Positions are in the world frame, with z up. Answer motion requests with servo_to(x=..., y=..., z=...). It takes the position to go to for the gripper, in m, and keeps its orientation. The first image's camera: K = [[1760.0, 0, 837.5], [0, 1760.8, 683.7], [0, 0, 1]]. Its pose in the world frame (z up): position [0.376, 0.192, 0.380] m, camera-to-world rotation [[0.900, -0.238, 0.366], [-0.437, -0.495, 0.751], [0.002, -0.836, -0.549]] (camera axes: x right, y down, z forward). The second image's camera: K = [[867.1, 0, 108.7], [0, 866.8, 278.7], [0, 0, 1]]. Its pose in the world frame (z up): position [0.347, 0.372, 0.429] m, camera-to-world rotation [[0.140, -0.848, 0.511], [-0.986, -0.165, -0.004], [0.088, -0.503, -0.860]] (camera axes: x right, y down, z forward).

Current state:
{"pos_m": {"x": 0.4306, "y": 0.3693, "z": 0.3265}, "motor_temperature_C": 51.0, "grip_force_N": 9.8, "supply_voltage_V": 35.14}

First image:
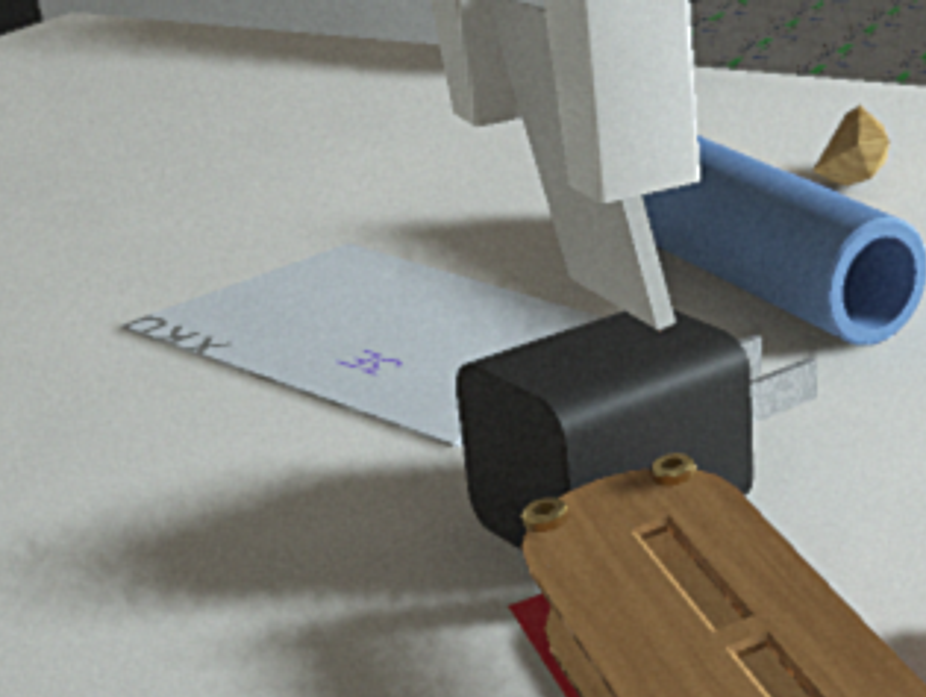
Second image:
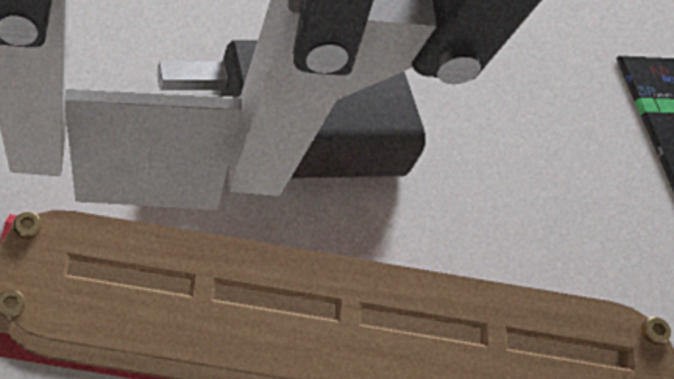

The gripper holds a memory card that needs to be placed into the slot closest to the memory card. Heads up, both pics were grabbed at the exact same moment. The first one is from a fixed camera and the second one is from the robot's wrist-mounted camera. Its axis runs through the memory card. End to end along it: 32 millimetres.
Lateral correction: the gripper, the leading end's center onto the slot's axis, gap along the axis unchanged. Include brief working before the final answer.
Now at {"x": 0.4306, "y": 0.3693, "z": 0.3265}
Move by {"x": 0.0009, "y": -0.0002, "z": 0.0001}
x: 0.4306 + 0.0009 = 0.4315
y: 0.3693 - 0.0002 = 0.3691
z: 0.3265 + 0.0001 = 0.3266
=> servo_to(x=0.4315, y=0.3691, z=0.3266)
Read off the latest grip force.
9.8 N
